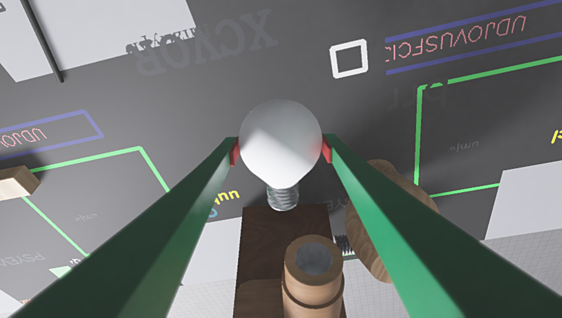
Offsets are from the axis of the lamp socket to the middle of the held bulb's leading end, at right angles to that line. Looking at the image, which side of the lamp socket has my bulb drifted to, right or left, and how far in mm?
Left, 15.2 mm
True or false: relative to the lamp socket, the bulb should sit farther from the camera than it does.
False
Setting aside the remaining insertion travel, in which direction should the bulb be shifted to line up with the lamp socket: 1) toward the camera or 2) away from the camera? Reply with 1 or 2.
1
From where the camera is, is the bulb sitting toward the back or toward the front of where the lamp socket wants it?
back
